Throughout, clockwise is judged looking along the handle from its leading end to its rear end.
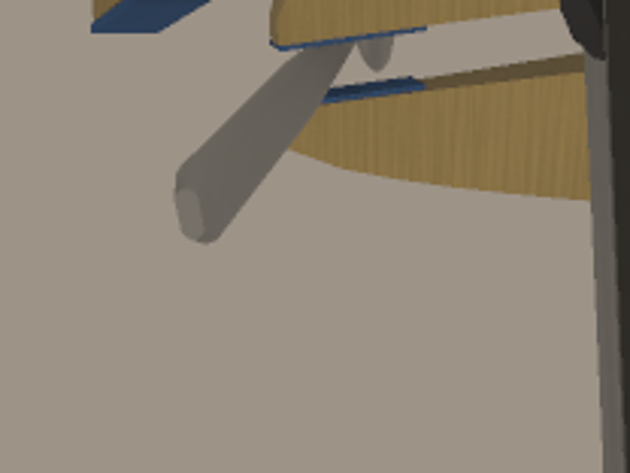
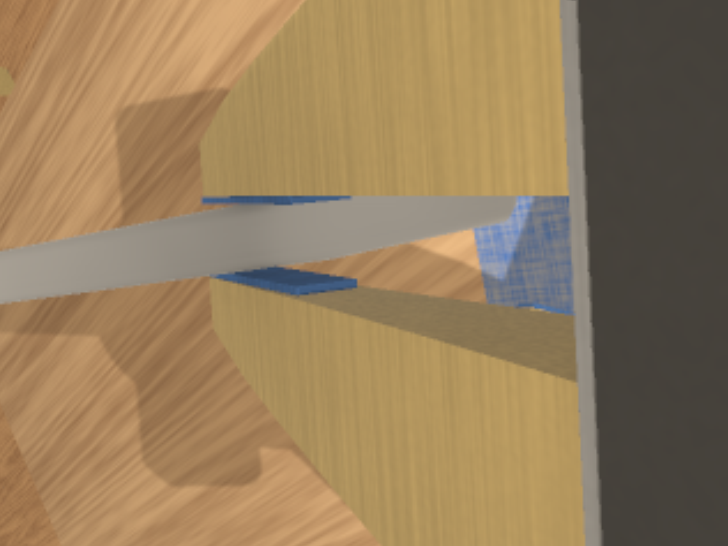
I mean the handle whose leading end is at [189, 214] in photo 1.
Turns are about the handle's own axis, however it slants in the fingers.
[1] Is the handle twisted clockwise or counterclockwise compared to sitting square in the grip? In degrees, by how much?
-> counterclockwise, 8.0°
